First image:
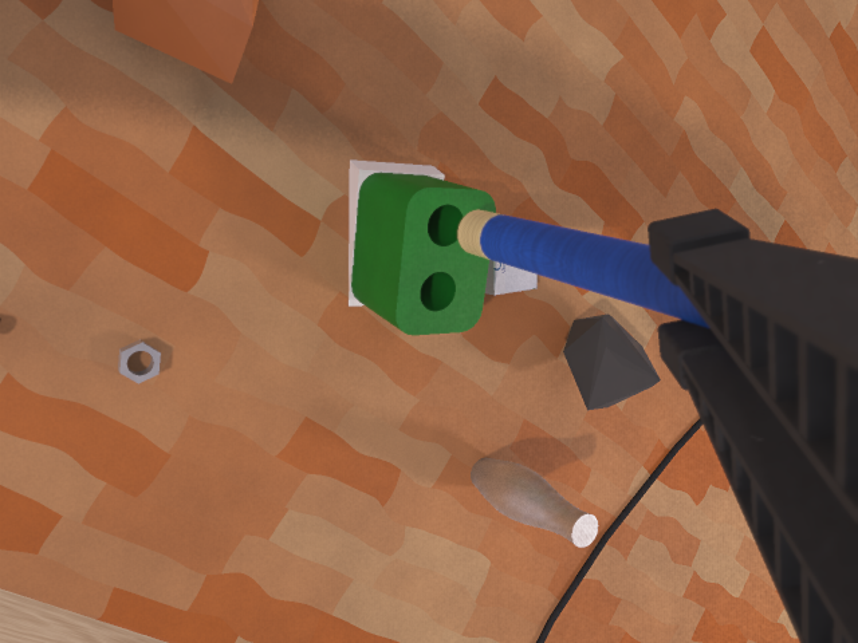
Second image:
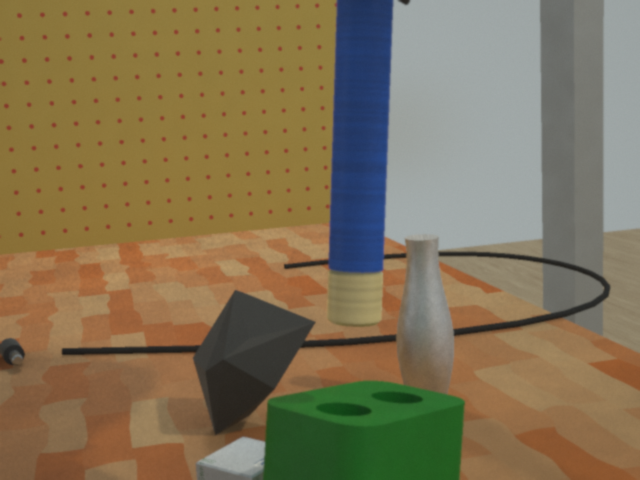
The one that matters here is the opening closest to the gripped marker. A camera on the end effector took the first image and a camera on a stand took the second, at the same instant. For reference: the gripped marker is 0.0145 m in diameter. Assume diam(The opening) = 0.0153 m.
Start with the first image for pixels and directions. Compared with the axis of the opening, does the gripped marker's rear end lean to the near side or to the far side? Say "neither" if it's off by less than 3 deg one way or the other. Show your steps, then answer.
If it were straight, the gripped marker would be seen about 35° from end-on
It's seen about 34° from end-on
Its rear end leans 35 - 34 = 1° to the near side, so its leading end points to the far side
So: neither
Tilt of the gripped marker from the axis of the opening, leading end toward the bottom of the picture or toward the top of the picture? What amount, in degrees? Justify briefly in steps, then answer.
Leading end at [475, 231]
50 mm back along its center line: [575, 257]
If it were straight, that would be at [575, 268]
The difference has a component of 9.9 px toward the top of the picture
At about 3.77 px/mm, that's 9.9 / 3.77 = 2.6 mm
Its rear end leans asin(2.6 / 50) = 3° that way, so its leading end points toward the bottom of the picture
So: Down, 3 deg
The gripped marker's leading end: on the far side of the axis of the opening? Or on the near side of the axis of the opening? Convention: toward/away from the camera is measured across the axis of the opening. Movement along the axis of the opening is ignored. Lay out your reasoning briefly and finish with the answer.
The first image: leading end at [475, 231], opening at [446, 225]
The second image: leading end at [353, 322], opening at [343, 409]
Let g be the gap along the axis, d the offset away from the first image's camera, and s the offset downward in the first image
s ≈ -1.5 mm
In the first image it looks 9.6 mm out along the axis: 0.54 g + 0.84 d = 9.6
In the second image it looks 22.8 mm out along the axis: 0.97 g + 0.19 d + 0.13 s = 22.8
Solving: g = 24.6 mm, d = -4.4 mm
So: Near side
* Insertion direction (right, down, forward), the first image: [-0.48, -0.30, 0.82]
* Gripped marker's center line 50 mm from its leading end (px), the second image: [360, 132]
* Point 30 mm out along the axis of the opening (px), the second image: [350, 299]
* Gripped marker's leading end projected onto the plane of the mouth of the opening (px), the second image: [348, 413]
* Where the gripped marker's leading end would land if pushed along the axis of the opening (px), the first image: [438, 218]
